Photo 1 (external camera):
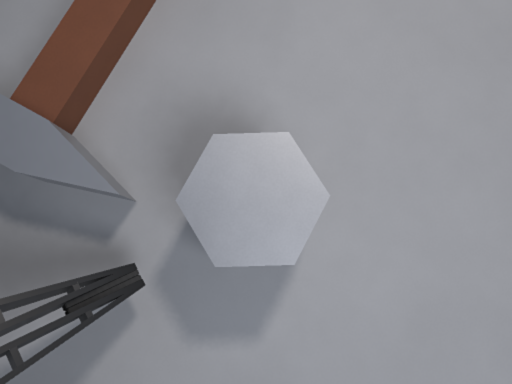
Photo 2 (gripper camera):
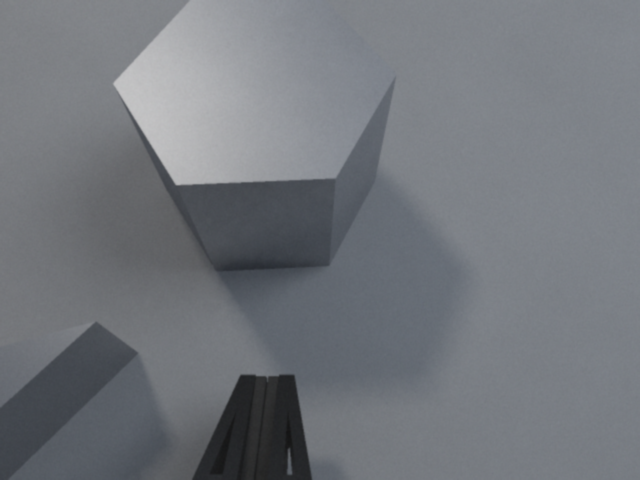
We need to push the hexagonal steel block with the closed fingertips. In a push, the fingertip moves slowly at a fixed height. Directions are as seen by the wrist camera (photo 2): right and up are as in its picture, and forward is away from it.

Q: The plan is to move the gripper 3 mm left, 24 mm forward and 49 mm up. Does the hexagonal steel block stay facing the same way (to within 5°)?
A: Yes.

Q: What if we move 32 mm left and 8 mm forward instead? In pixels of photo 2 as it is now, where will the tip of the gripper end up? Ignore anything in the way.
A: (137, 378)
